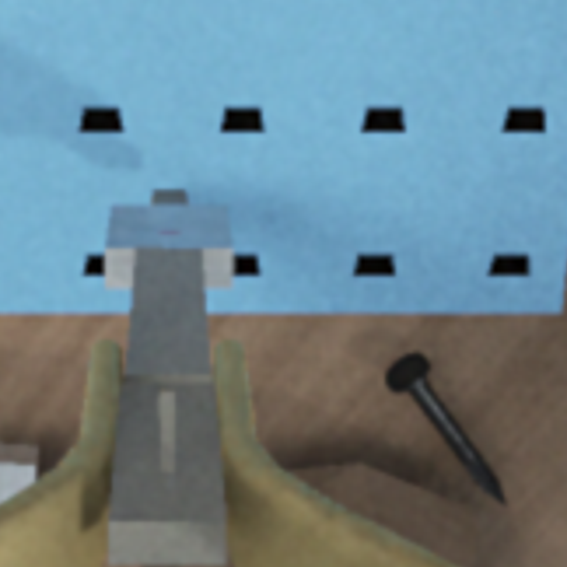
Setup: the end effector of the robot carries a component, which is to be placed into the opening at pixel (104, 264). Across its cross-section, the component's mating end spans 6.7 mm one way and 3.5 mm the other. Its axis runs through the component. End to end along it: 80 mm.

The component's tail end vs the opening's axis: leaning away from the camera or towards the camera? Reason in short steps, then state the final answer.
Tip at (169, 198)
50 mm back along its center line: (168, 358)
If it were straight, that would be at (169, 373)
The difference has a component of 14.9 px towards the camera
At about 7.65 px/mm, that's 14.9 / 7.65 = 1.9 mm
Its tail end leans asin(1.9 / 50) = 2° that way, so its tip points away from the camera
Final answer: towards

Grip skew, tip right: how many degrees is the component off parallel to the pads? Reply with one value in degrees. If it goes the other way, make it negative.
0

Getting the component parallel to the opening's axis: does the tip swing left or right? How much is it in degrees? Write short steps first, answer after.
Tip at (169, 198)
50 mm back along its center line: (168, 358)
If it were straight, that would be at (169, 373)
The difference has a component of 2.6 px left
At about 8.69 px/mm, that's 2.6 / 8.69 = 0.3 mm
Its tail end leans asin(0.3 / 50) = 0° that way
Final answer: 0°

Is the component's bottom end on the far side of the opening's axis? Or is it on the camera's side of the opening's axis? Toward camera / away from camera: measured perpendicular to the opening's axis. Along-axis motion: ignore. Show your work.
Tip at (169, 198), opening at (104, 264)
Gap along the axis ≈ 6.5 mm
Pushed straight in, it lands at (169, 183)
Its miss has a component of 85.8 px towards the camera
Scale that way ≈ 5.33 px/mm
Offset = 85.8 / 5.33 = 16.1 mm
Final answer: camera's side

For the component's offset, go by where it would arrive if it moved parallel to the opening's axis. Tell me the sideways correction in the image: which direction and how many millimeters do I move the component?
Left, 10.2 mm

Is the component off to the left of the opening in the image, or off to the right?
It's off to the right.
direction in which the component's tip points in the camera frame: [0.00, -0.23, 0.97]
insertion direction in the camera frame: [0.00, -0.27, 0.96]
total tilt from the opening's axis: 2°
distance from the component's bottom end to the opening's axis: 19.0 mm
